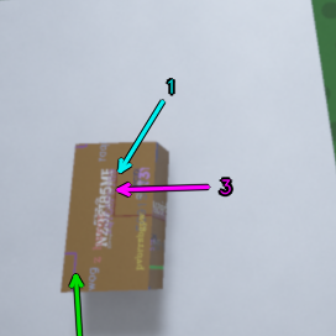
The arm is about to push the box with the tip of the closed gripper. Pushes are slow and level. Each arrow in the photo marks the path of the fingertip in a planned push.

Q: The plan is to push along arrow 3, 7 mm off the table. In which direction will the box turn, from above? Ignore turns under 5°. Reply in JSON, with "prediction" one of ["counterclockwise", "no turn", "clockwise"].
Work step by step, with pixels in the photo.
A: The push goes from [207, 187] to [118, 189].
In the photo, it goes mostly left.
The center of mass is at [119, 216].
The push's line passes above the center of mass.
Pushing left, above the center of mass, turns it counterclockwise.
Answer: {"prediction": "counterclockwise"}
